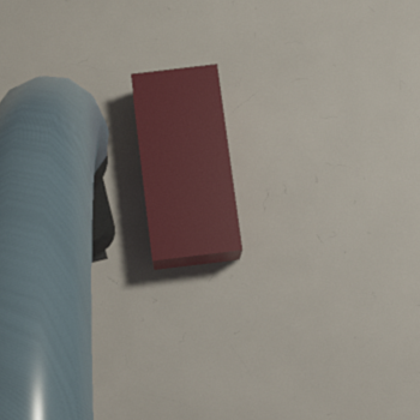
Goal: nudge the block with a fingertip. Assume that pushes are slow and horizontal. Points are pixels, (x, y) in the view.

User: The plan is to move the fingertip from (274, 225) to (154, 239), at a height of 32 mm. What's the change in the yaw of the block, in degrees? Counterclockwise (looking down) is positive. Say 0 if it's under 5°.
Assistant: -40
